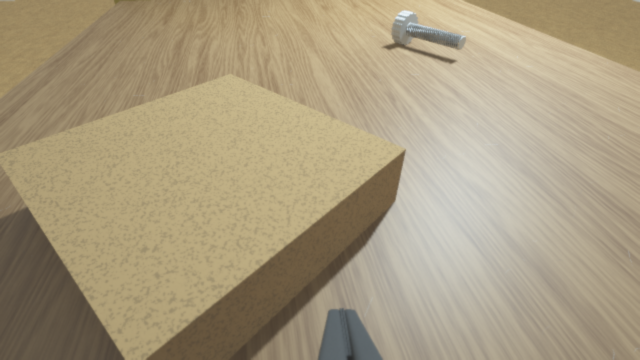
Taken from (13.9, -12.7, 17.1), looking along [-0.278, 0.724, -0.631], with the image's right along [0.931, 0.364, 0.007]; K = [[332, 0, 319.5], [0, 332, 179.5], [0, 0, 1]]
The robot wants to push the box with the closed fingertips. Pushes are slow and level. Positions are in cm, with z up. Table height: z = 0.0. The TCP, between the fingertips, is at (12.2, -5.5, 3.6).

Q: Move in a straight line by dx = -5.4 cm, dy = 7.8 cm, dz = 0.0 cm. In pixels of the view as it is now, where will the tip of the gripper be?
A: (300, 179)

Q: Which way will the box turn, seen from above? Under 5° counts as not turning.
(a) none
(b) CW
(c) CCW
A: c

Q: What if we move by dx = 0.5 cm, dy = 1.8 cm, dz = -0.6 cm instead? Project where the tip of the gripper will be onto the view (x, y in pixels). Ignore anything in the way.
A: (363, 293)

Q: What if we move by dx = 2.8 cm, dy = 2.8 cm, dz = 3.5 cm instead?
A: (433, 232)

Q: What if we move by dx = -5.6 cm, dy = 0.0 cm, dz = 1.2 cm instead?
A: (226, 258)

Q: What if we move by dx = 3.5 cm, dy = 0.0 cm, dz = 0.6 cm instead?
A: (427, 339)

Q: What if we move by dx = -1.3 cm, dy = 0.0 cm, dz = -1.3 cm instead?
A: (312, 318)

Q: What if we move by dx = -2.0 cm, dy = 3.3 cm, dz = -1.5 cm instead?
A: (324, 263)
